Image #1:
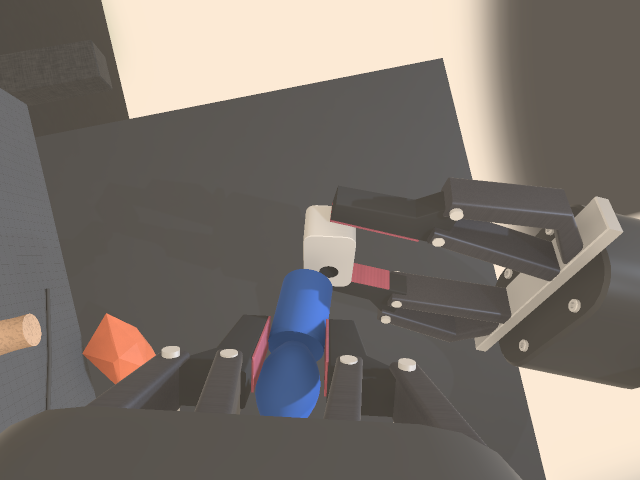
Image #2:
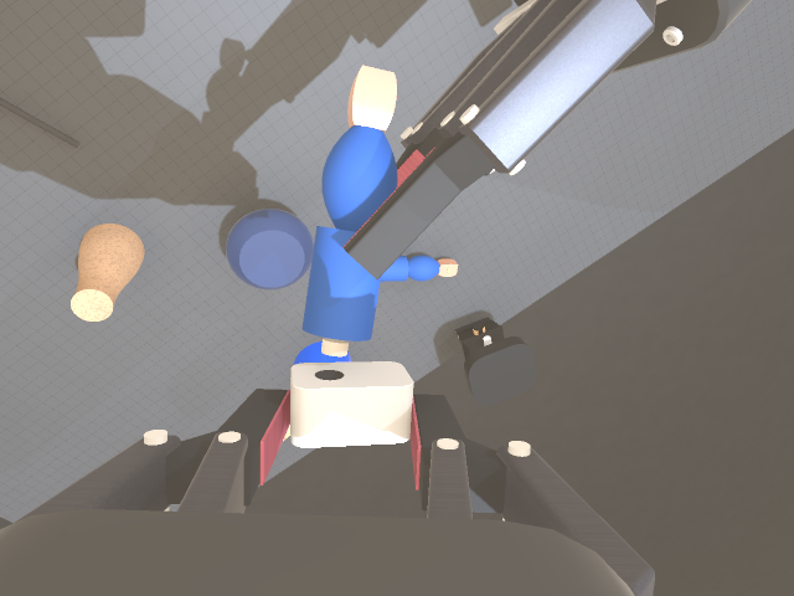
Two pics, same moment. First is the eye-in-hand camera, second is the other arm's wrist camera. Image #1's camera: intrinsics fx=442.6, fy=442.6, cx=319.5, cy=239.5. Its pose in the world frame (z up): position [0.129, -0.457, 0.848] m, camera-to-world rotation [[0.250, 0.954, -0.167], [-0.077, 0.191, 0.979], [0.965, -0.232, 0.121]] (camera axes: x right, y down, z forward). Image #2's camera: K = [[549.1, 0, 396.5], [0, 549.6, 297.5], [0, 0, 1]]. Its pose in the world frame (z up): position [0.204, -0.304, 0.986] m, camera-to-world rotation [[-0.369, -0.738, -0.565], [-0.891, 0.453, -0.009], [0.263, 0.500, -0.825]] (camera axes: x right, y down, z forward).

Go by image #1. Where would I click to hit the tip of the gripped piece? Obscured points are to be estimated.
(309, 275)

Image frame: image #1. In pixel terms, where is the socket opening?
(328, 272)

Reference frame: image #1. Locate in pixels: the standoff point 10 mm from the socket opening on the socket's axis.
(327, 292)

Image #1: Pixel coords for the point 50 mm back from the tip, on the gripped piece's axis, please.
(287, 390)

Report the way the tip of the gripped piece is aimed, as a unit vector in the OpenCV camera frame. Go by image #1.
[0.13, -0.66, 0.74]

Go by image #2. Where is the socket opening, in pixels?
(329, 374)

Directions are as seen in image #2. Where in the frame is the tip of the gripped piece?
(333, 353)

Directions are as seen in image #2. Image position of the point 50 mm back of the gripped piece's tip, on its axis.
(360, 174)

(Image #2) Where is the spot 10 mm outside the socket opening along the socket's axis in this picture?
(330, 339)

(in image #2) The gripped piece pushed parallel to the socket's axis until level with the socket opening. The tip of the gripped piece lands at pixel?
(333, 365)

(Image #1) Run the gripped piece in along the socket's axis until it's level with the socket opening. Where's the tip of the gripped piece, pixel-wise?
(310, 268)

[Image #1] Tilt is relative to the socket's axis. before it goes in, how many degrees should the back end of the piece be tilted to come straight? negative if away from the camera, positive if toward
-7°

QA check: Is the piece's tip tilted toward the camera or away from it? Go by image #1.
The tip is tilted 7° away from the camera.

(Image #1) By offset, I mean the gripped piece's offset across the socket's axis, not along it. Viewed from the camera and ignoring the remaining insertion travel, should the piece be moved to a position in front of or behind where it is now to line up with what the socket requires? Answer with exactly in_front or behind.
behind

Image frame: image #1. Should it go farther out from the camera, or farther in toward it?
Farther out from the camera, 2 mm.

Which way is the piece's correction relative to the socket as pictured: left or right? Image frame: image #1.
Right

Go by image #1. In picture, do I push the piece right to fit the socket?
Yes

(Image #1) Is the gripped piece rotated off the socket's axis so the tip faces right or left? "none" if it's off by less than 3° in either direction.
Right

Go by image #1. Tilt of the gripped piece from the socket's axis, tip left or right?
Right

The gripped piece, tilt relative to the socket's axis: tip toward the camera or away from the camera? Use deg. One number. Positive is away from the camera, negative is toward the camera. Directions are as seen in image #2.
-6

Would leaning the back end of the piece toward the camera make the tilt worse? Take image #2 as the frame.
No
